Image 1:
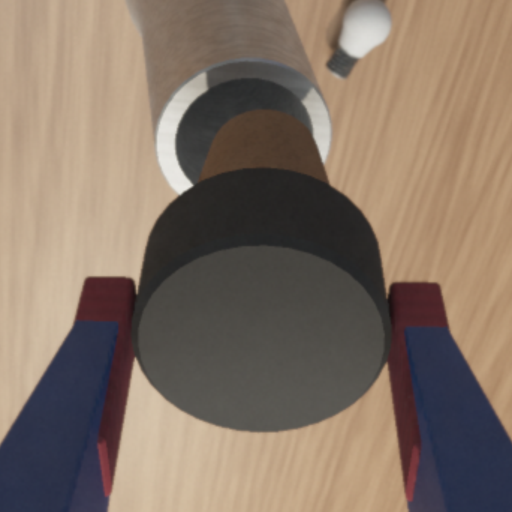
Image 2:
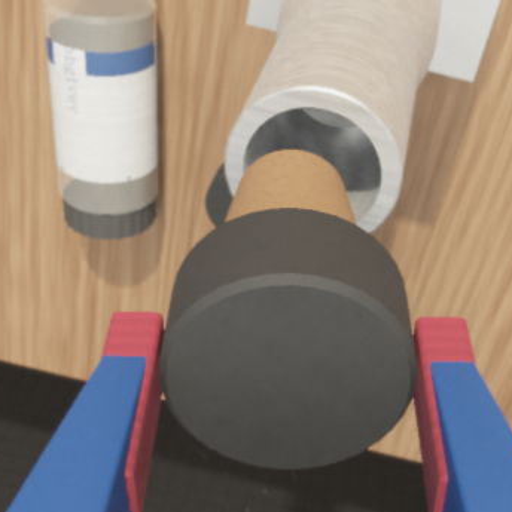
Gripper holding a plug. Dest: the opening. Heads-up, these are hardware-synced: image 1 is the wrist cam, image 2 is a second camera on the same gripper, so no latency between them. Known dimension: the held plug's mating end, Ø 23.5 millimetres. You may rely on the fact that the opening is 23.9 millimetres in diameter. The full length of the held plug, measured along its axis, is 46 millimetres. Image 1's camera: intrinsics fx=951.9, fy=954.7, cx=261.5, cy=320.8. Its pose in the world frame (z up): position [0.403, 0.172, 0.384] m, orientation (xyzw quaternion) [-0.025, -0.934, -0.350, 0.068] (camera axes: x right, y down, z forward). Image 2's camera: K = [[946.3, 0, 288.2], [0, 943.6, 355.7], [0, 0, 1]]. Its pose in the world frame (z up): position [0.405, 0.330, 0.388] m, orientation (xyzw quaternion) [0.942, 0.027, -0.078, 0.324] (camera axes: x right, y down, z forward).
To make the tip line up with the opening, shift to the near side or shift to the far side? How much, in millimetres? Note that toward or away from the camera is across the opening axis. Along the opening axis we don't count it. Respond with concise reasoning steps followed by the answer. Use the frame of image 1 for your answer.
Image 1: tip at [264, 159], opening at [244, 142]
Image 2: tip at [291, 199], opening at [311, 173]
Let g be the gap along the axis, d the offset away from image 1's camera, and s the offset to the right in image 1
s ≈ 2.5 mm
In image 1 it looks 3.4 mm out along the axis: 0.52 g + 0.85 d - 0.01 s = 3.4
In image 2 it looks 5.0 mm out along the axis: 0.47 g - 0.78 d + 0.41 s = 5.0
Solving: g = 7.5 mm, d = -0.6 mm
Answer: Far side, 0.6 mm
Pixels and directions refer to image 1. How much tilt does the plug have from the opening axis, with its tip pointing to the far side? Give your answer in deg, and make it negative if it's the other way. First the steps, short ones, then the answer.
If it were straight, the plug would be seen about 33° from end-on
It's seen about 30° from end-on
Its rear end leans 33 - 30 = 3° to the near side, so its tip points to the far side
Answer: 3
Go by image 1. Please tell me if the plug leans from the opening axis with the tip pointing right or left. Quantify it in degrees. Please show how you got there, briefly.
Tip at [264, 159]
30 mm back along its center line: [262, 269]
If it were straight, that would be at [295, 272]
The difference has a component of 31.1 px left
At about 7.17 px/mm, that's 31.1 / 7.17 = 4.3 mm
Its rear end leans asin(4.3 / 30) = 8° that way, so its tip points right
Answer: Right, 8°
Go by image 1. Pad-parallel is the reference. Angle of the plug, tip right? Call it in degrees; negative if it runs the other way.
0
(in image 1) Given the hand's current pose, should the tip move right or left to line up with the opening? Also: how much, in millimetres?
Left, 2.5 mm
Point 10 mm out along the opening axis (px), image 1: [252, 174]
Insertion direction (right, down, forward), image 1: [-0.14, -0.65, 0.75]
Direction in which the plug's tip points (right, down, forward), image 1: [0.01, -0.64, 0.77]
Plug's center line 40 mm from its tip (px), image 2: [288, 352]
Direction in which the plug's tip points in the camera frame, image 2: [0.01, -0.64, 0.77]
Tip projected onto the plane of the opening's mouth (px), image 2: [298, 178]
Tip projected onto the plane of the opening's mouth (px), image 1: [257, 136]
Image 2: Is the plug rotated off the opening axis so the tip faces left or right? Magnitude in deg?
Left, 9°
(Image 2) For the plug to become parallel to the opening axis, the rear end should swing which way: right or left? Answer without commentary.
Left
